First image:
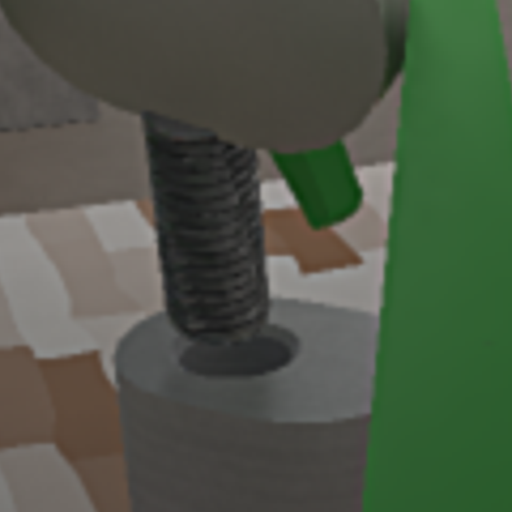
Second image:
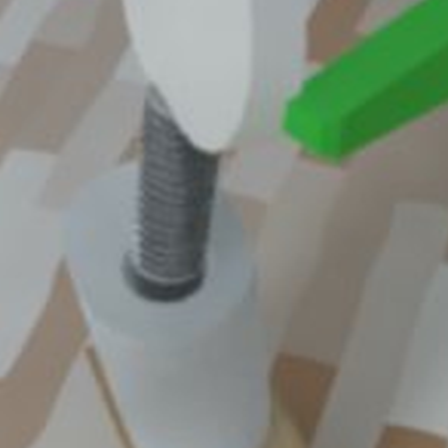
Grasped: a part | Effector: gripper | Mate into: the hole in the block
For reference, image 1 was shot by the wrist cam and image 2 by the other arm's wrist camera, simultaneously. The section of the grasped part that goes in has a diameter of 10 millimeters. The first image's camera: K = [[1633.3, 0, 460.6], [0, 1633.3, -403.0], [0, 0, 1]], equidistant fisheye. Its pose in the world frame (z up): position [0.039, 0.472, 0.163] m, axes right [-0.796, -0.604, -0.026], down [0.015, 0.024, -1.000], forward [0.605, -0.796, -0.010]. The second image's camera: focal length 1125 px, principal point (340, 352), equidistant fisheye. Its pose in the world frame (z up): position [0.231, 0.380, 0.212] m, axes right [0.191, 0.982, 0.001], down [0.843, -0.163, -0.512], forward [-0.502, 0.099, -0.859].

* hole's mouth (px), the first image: (235, 348)
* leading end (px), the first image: (218, 312)
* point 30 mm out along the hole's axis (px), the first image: (214, 49)
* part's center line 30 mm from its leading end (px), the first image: (192, 56)
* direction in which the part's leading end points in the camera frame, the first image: [0.00, 0.95, 0.32]
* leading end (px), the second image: (167, 259)
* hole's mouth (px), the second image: (168, 264)
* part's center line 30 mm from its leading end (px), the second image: (192, 58)
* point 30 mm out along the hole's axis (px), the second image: (135, 109)
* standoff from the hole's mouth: 3.4 mm
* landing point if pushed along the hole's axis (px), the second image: (171, 274)
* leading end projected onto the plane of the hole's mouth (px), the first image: (221, 344)
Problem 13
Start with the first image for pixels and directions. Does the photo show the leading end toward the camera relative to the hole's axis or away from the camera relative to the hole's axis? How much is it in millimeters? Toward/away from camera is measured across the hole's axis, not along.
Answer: away, 1.1 mm
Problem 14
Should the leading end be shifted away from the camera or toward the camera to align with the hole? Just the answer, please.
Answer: toward
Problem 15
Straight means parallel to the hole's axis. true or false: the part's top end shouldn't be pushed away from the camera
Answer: false
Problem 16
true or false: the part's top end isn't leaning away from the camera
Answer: true
